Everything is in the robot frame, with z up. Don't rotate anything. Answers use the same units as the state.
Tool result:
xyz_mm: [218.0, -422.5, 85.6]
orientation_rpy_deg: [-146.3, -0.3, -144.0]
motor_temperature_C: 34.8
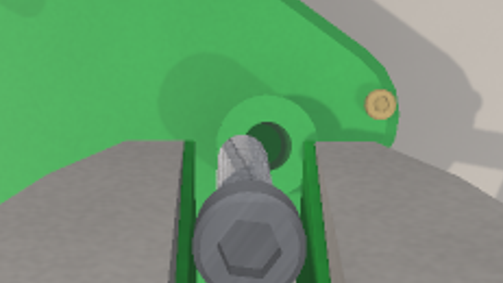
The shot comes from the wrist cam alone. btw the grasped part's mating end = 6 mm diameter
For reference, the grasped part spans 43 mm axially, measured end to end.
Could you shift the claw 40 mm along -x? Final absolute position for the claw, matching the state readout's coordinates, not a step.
[178.0, -422.5, 85.6]
